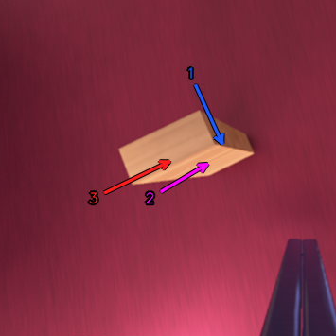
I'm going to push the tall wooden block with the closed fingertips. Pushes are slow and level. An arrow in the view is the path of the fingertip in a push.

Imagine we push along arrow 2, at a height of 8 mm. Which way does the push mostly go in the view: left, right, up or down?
right

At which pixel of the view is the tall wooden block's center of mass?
(205, 151)

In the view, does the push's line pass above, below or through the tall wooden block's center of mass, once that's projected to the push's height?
Through it

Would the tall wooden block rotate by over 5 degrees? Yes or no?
No
